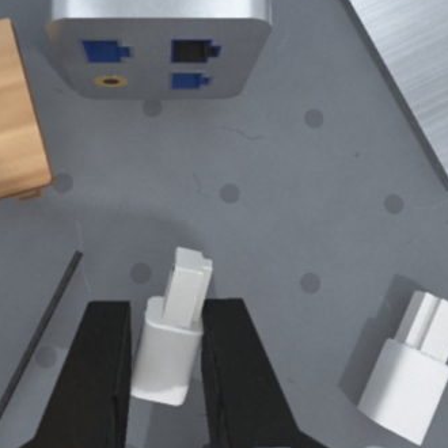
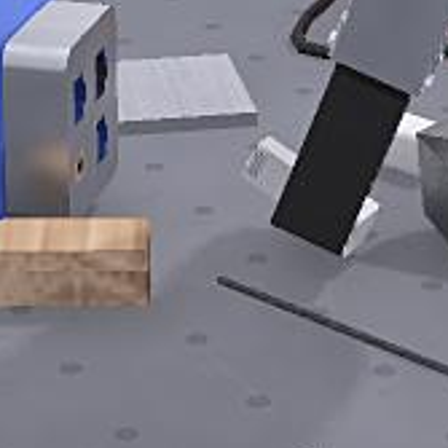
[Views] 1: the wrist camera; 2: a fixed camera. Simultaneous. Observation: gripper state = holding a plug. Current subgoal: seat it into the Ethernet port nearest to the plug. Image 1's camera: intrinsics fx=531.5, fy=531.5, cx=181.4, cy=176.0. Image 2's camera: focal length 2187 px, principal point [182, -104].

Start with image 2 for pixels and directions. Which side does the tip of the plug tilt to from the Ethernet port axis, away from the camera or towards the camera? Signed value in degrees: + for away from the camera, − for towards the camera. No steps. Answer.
2
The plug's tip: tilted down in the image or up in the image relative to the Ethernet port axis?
up
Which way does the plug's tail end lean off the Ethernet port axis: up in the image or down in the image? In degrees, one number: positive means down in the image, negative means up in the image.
29
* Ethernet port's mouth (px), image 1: [186, 81]
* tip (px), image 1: [189, 259]
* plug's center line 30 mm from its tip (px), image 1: [162, 364]
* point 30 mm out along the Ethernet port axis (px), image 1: [188, 200]
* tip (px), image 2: [255, 156]
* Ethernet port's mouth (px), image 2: [101, 139]
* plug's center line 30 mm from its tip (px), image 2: [344, 219]
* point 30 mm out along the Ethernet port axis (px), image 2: [205, 150]
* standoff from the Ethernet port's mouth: 44 mm
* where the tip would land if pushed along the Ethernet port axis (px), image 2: [101, 139]
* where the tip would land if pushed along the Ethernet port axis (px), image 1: [186, 81]
